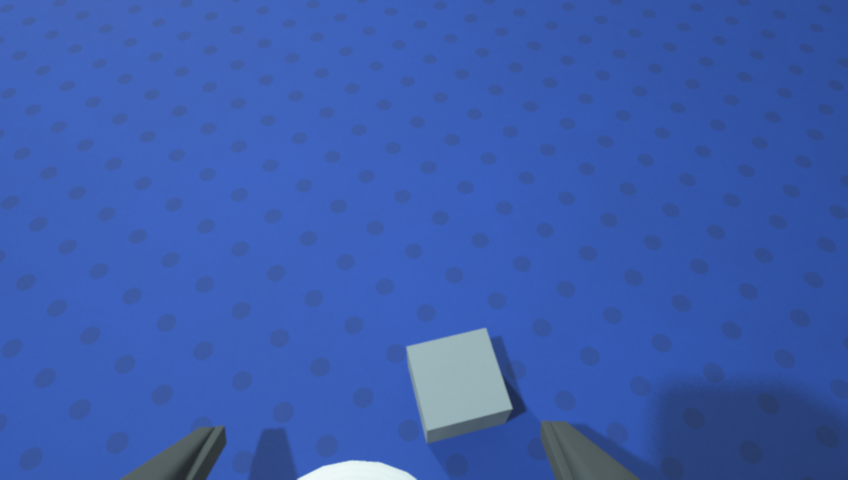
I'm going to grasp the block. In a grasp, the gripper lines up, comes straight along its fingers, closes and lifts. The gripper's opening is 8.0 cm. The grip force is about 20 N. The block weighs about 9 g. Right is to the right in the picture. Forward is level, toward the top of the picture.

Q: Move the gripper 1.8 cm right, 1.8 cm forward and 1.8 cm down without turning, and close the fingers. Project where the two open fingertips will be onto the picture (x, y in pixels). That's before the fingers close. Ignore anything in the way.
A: (315, 386) and (582, 382)

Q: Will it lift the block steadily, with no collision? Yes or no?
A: Yes
